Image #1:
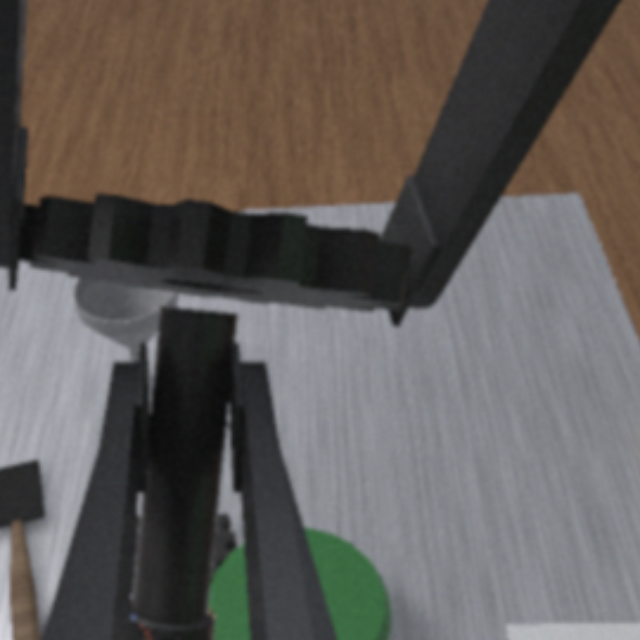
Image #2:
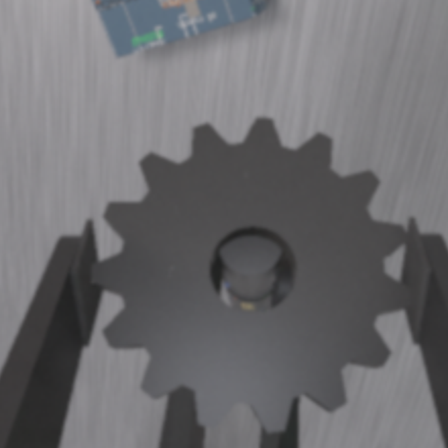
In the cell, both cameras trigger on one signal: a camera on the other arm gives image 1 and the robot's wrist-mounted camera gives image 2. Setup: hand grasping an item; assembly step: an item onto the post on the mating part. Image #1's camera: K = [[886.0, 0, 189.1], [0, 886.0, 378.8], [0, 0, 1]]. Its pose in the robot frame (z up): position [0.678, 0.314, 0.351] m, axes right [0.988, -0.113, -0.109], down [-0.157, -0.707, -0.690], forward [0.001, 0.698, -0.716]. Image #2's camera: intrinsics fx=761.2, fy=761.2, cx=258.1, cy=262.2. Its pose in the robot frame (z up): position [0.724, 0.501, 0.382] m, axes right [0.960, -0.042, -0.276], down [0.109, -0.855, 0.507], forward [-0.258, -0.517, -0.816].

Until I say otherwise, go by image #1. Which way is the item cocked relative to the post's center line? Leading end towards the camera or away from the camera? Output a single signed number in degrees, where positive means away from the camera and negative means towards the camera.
-3.4
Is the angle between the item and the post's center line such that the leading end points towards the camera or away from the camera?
Towards
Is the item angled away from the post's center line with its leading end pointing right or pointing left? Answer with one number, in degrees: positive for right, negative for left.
-1.5
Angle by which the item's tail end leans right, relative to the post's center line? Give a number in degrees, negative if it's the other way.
1.5
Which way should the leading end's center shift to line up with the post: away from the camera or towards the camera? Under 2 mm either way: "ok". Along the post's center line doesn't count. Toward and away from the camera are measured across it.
Away
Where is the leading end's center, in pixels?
(210, 287)
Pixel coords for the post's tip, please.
(199, 310)
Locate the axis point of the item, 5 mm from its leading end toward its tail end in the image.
(214, 255)
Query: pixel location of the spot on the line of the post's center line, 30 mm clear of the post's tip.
(217, 126)
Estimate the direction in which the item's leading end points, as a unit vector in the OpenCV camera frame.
[-0.12, 0.99, 0.04]
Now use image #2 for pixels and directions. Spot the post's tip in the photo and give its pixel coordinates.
(250, 243)
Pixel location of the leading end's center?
(251, 276)
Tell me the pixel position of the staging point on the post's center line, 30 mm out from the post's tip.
(250, 215)
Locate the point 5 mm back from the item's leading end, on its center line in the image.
(252, 272)
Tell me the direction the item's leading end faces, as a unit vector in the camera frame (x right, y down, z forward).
[-0.04, 0.18, 0.98]
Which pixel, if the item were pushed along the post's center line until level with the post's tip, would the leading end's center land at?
(251, 278)
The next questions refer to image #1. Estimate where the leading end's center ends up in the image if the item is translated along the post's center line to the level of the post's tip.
(208, 311)
